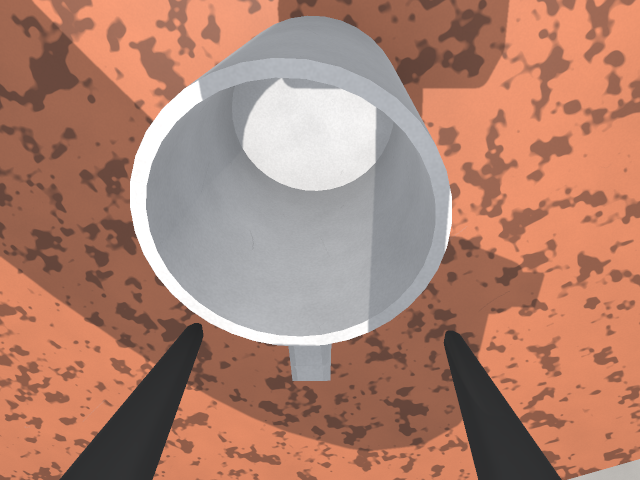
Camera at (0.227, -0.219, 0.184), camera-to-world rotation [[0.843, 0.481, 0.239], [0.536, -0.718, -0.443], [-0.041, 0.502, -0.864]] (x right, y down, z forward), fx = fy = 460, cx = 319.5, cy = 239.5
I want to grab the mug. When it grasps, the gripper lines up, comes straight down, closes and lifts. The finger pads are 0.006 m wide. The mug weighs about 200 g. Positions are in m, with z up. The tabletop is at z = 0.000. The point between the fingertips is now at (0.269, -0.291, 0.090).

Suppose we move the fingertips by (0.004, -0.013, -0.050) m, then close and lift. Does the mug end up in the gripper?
Yes

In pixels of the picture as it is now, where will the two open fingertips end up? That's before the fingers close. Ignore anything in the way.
(231, 266) and (403, 271)

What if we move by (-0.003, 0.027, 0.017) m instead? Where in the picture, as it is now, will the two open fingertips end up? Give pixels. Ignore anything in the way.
(221, 298) and (533, 306)

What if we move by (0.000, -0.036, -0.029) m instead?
(181, 339) and (361, 344)

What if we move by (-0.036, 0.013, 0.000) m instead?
(89, 230) and (361, 236)

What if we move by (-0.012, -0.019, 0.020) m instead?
(104, 413) and (369, 423)

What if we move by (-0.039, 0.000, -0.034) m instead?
(118, 204) and (325, 208)
